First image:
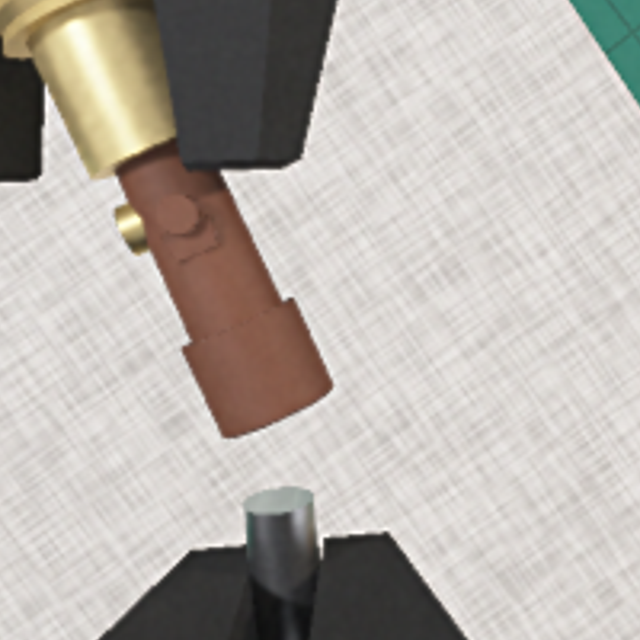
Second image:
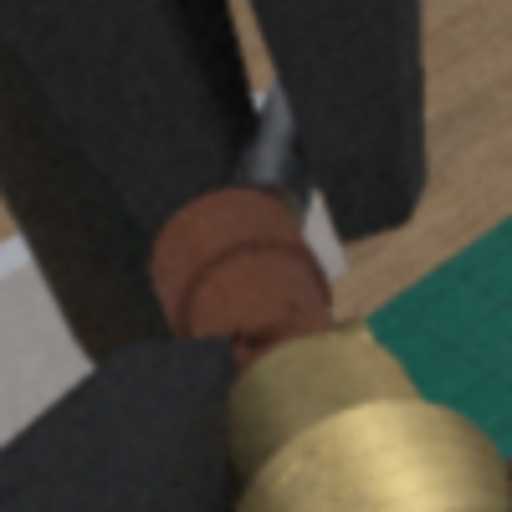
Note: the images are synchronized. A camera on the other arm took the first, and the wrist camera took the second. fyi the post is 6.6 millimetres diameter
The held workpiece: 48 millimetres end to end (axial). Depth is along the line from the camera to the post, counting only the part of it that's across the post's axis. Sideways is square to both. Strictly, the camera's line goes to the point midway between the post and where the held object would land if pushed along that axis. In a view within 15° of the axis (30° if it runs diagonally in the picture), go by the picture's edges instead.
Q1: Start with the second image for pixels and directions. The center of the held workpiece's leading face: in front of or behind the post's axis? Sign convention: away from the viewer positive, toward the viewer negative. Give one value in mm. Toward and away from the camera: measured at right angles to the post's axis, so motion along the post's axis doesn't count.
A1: 0
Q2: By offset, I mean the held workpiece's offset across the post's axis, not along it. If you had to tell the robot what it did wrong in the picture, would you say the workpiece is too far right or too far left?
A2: I'd say it's too far left.
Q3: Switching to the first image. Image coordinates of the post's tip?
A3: (278, 500)
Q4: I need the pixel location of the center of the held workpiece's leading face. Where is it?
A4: (279, 413)
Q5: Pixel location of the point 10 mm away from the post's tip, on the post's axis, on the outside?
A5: (267, 395)
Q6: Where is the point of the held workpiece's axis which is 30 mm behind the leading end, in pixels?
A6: (134, 99)
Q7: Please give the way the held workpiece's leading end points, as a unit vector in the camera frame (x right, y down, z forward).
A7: [0.40, 0.91, 0.12]
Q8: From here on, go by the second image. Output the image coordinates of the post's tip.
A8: (263, 219)
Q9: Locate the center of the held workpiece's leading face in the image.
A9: (227, 256)
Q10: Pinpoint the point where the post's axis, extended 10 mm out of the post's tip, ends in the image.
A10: (245, 276)
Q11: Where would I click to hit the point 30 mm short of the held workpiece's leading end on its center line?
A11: (336, 466)
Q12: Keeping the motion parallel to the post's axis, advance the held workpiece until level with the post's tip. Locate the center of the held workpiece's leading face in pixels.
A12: (244, 208)
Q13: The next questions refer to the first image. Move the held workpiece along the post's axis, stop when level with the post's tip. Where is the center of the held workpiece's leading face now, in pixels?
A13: (289, 504)
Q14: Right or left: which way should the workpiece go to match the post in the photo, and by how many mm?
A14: Left, 1 mm
